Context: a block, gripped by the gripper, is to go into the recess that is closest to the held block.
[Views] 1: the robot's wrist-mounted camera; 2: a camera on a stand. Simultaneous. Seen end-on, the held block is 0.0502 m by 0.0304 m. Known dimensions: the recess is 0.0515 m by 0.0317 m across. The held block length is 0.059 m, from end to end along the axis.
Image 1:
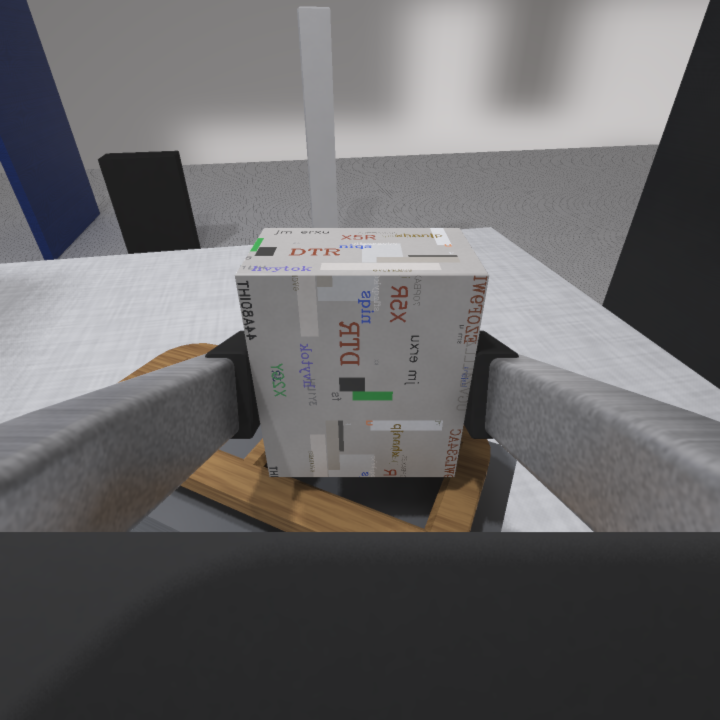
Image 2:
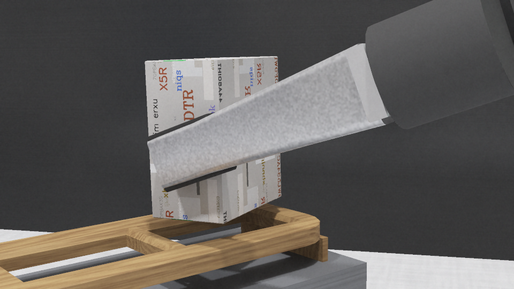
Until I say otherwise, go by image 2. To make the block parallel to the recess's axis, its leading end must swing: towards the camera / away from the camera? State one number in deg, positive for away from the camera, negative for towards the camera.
1
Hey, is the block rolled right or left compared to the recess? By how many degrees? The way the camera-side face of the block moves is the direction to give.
Right, 25°
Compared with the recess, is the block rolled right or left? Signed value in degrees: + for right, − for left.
25
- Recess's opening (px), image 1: (361, 453)
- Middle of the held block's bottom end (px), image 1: (362, 438)
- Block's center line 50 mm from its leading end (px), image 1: (362, 283)
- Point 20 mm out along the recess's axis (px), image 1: (360, 403)
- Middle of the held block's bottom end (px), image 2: (220, 206)
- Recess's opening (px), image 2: (219, 223)
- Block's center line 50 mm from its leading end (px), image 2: (215, 80)
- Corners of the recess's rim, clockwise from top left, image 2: (142, 226), (245, 206), (294, 219), (187, 243)
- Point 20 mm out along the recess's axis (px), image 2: (218, 173)
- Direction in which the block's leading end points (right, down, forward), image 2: [0.03, 0.99, 0.13]
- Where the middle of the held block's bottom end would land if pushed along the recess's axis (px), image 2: (220, 223)
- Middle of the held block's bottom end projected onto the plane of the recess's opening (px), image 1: (362, 454)
